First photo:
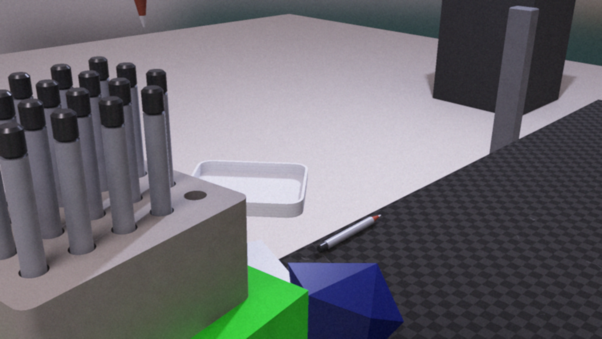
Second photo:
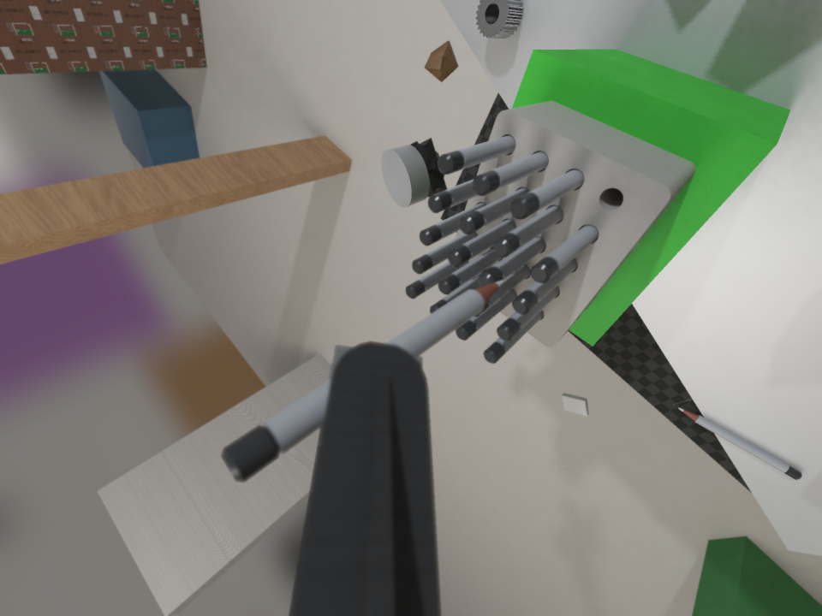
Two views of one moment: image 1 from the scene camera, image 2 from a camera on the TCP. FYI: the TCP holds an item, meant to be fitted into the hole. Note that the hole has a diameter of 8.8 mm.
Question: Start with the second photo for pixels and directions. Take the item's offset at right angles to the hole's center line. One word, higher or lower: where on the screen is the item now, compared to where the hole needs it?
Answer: lower
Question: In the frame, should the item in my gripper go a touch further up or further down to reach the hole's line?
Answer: up
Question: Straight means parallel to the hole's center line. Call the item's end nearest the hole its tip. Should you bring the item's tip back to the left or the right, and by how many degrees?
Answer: The left, 3°
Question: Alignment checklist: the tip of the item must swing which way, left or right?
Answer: left
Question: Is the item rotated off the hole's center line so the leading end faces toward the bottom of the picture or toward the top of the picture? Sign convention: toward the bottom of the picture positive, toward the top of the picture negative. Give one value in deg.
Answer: -1
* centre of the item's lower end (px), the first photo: (143, 27)
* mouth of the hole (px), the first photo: (195, 195)
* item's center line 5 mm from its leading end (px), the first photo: (141, 11)
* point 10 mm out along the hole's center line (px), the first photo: (193, 171)
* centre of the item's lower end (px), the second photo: (502, 281)
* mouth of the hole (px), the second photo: (611, 199)
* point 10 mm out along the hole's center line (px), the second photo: (602, 205)
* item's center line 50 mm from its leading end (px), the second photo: (386, 361)
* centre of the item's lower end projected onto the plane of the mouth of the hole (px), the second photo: (581, 222)
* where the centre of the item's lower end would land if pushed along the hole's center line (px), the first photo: (158, 204)
